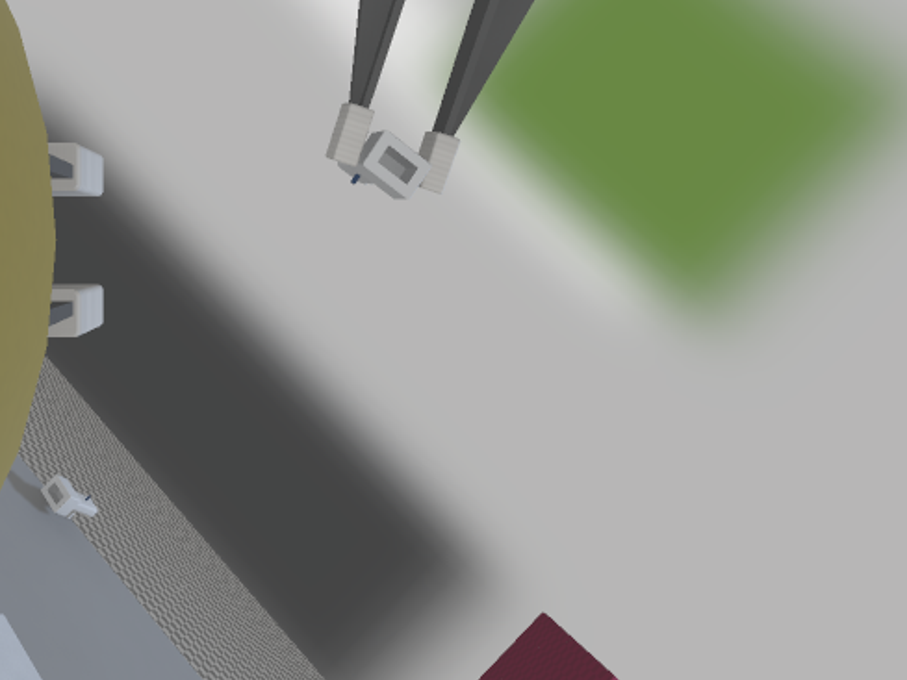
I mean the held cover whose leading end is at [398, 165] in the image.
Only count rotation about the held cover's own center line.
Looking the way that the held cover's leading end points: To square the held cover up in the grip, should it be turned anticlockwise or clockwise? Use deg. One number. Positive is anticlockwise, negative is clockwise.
-18
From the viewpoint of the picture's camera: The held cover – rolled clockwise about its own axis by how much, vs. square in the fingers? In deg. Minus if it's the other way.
18
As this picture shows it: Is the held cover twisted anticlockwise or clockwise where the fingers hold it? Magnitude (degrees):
Clockwise, 18 degrees
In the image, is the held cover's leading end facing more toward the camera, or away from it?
Toward
